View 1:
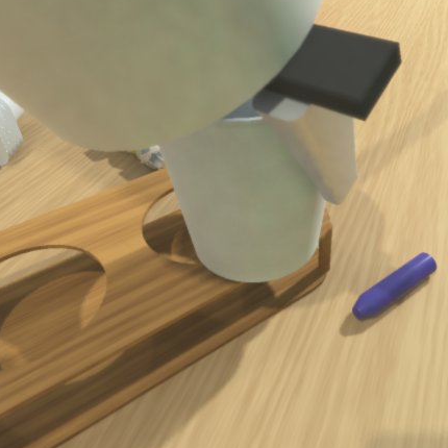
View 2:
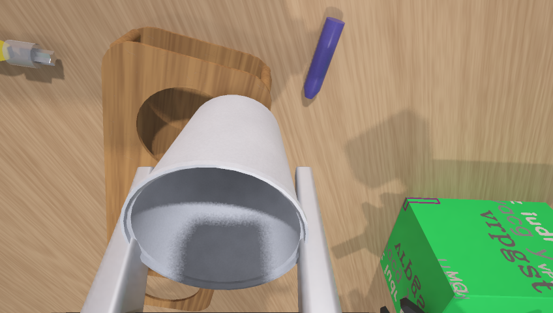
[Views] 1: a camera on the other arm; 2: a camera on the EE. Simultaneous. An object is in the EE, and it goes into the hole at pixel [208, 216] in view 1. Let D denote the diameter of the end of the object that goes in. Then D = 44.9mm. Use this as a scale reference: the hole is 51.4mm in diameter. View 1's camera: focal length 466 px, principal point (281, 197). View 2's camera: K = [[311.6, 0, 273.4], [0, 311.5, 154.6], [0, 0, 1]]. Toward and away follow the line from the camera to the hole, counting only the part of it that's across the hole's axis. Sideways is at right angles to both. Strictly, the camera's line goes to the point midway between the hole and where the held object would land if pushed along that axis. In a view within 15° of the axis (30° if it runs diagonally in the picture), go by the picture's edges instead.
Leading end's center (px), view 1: (256, 235)
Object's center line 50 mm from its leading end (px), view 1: (247, 111)
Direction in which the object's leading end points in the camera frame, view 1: [0.02, 0.79, 0.62]
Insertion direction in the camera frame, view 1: [0.02, 0.79, 0.62]
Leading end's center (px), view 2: (235, 136)
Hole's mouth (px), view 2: (188, 134)
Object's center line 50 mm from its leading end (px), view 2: (221, 208)
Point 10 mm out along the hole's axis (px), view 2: (183, 145)
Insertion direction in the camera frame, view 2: [0.00, -0.58, 0.81]
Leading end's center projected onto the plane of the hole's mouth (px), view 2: (235, 133)
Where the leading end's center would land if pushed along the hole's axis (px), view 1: (256, 240)

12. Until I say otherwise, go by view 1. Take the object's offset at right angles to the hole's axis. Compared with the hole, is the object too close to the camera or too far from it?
Too close

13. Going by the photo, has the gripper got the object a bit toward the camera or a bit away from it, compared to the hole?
A bit toward the camera, 17.1 mm.

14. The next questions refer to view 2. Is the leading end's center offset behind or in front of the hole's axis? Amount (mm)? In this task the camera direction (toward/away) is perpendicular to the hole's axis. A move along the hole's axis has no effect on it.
In front, 9.1 mm

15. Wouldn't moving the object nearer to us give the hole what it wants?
No

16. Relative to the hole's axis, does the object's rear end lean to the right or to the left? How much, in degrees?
0°
